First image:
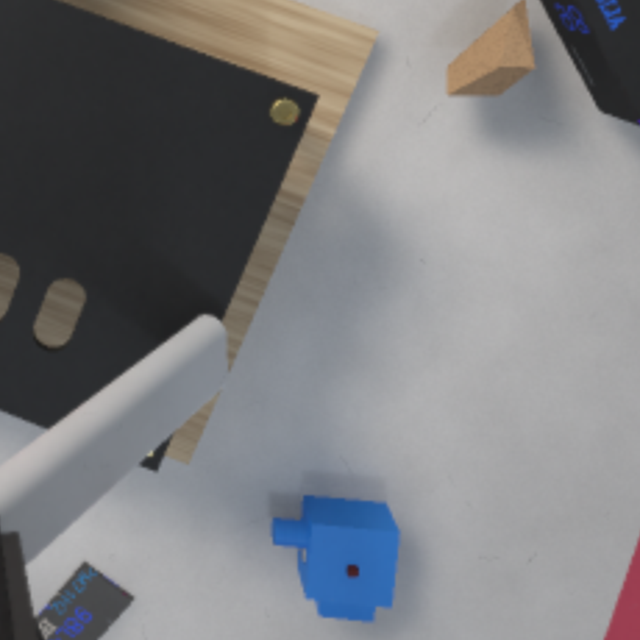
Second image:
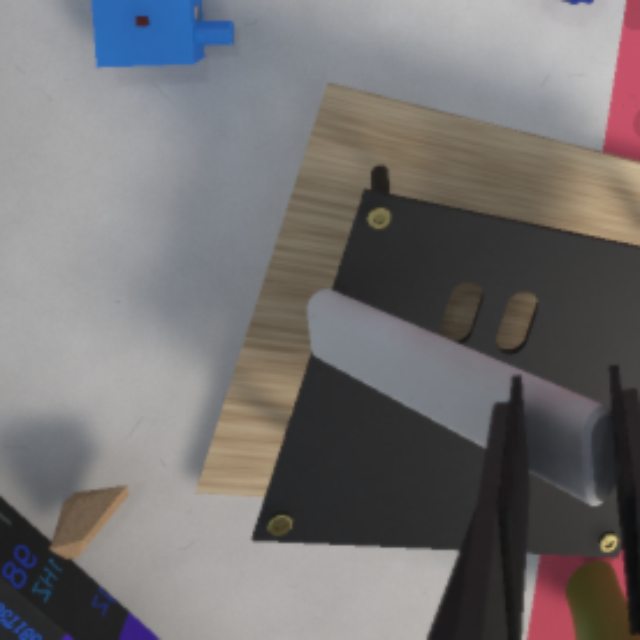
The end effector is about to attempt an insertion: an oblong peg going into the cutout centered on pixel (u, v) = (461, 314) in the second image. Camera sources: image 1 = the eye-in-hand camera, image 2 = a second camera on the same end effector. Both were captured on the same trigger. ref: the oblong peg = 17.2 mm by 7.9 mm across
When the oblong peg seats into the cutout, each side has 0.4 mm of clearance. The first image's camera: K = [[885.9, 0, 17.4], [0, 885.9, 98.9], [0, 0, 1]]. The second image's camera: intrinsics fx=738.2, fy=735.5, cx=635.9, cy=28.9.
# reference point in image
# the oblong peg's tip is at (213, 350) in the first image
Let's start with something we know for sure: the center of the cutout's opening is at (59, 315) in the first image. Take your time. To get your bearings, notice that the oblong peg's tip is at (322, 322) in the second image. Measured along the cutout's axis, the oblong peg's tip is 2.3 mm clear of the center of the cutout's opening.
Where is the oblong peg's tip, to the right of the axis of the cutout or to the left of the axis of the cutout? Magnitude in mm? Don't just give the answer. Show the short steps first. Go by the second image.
Tip at (322, 322), cutout at (461, 314)
Gap along the axis ≈ 2.3 mm
Pushed straight in, it lands at (322, 317)
Its miss has a component of 139.4 px to the left
Scale that way ≈ 4.11 px/mm
Offset = 139.4 / 4.11 = 33.9 mm
Answer: 33.9 mm left
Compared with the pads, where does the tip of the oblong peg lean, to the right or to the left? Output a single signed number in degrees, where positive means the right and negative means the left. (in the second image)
-46
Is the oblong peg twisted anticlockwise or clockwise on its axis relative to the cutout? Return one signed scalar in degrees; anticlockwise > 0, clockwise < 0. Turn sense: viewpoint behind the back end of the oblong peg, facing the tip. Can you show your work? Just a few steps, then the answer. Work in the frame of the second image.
Across its tip, its midline runs from (318, 293) to (325, 350)
Matched to the cutout, that would run from (329, 291) to (314, 353)
So it's rolled about 22° anticlockwise
Answer: 22
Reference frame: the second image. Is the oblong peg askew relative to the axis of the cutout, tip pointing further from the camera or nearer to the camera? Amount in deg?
5 degrees further
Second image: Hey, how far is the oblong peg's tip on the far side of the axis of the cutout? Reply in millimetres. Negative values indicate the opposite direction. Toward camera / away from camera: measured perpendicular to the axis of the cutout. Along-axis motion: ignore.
-4.6
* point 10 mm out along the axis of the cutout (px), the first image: (55, 335)
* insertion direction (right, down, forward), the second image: [-0.32, -0.11, 0.94]
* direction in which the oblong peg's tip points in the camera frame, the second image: [-0.79, -0.01, 0.62]
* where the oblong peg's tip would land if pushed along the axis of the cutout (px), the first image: (212, 345)
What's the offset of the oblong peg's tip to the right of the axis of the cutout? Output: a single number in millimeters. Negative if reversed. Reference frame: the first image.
33.7
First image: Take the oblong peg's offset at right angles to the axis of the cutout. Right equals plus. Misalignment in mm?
33.7 mm
